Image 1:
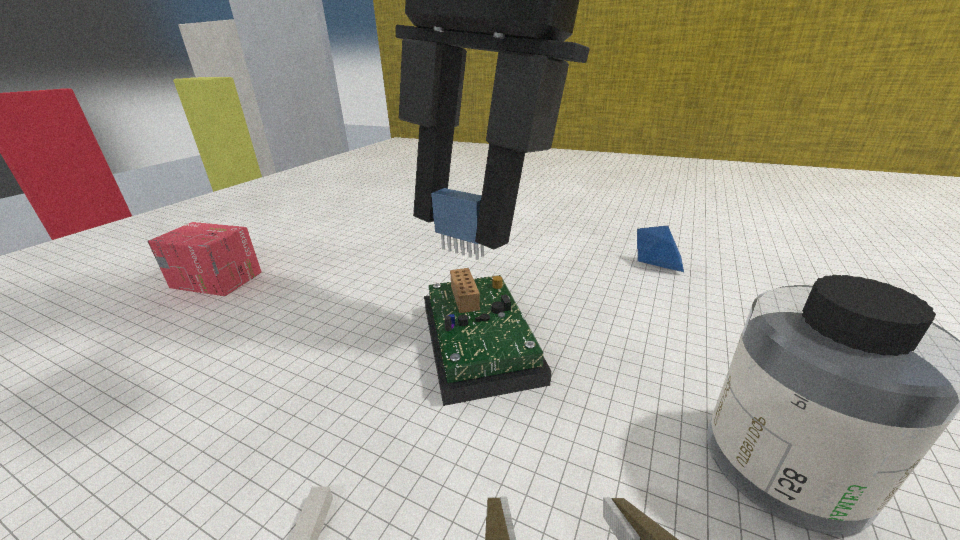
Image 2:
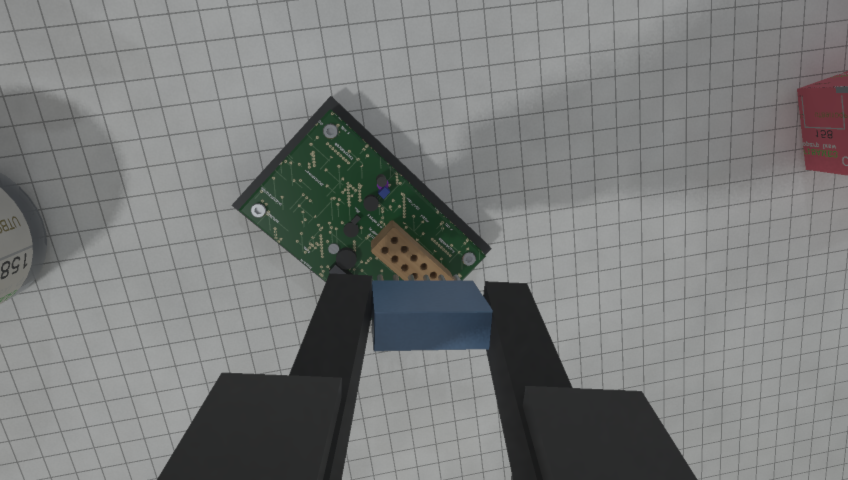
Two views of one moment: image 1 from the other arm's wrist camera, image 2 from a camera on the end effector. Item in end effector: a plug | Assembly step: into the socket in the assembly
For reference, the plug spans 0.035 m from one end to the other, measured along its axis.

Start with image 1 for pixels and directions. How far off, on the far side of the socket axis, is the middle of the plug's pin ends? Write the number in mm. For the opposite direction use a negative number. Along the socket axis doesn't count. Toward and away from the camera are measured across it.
-1.3
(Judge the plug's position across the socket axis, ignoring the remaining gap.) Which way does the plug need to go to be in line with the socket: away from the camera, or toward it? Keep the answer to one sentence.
It needs to go away from the camera.
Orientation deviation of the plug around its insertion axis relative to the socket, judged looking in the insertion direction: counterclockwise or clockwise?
counterclockwise
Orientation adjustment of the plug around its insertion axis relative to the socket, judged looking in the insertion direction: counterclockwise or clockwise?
clockwise
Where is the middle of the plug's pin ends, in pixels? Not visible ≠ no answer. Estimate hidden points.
[462, 252]
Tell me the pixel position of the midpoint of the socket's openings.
[463, 281]
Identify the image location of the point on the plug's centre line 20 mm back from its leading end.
[460, 220]
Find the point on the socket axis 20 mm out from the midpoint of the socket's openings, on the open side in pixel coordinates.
[462, 252]
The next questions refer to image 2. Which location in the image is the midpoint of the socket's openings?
[414, 267]
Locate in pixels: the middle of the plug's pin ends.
[417, 284]
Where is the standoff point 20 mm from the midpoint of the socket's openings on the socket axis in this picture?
[420, 286]
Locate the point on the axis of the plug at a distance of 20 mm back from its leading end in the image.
[426, 308]
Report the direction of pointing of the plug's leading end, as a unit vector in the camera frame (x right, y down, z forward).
[-0.13, -0.24, 0.96]
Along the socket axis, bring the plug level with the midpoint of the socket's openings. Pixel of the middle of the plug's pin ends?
[411, 265]
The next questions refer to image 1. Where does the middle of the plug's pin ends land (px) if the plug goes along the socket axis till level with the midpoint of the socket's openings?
[464, 282]
